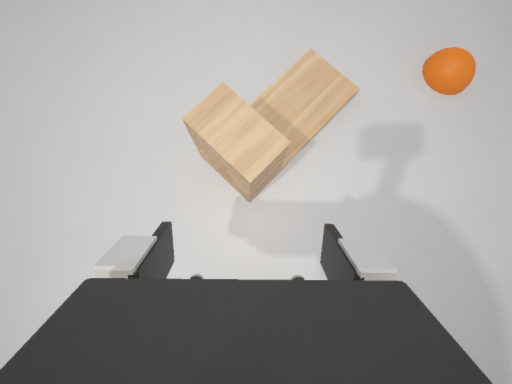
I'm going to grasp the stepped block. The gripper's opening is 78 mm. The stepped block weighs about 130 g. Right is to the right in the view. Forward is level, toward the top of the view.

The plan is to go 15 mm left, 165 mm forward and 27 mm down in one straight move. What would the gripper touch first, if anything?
Nothing
